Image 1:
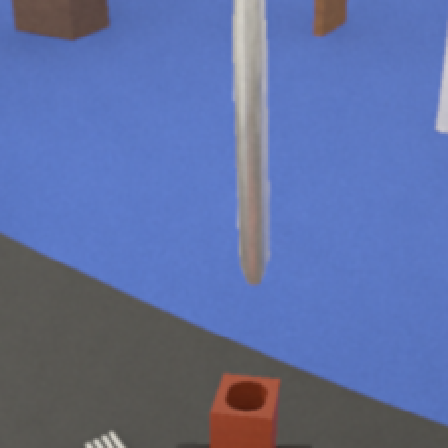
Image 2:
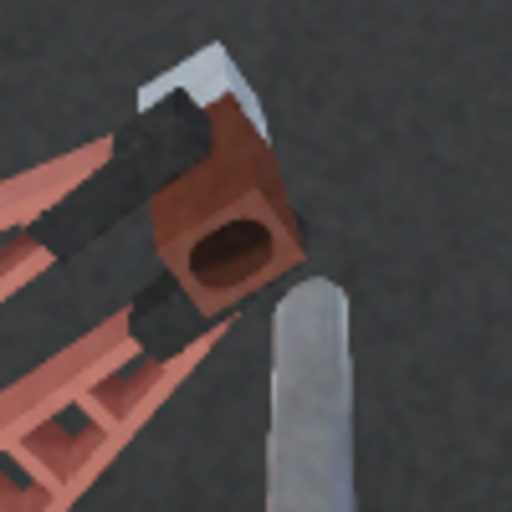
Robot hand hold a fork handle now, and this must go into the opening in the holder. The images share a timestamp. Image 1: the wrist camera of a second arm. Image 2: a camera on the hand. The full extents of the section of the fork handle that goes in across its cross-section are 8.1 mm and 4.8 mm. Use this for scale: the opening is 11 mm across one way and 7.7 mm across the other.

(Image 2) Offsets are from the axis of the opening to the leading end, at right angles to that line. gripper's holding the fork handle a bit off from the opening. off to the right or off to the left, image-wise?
to the right
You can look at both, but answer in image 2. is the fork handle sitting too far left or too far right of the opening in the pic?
too far right
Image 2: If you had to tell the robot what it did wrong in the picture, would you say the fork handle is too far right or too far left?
I'd say it's too far right.
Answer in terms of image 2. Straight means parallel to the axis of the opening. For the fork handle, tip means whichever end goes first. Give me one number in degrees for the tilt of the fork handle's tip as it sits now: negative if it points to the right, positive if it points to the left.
-8°
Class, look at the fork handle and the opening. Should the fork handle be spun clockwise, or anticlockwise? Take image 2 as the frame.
anticlockwise
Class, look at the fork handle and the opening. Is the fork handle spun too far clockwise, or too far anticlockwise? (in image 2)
clockwise
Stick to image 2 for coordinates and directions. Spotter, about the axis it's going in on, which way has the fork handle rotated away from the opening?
Clockwise
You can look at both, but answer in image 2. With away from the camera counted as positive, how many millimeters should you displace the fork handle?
2.9 mm
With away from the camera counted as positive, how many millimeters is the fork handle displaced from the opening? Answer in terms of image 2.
-2.9 mm
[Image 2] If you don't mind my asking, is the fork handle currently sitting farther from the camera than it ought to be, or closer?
closer
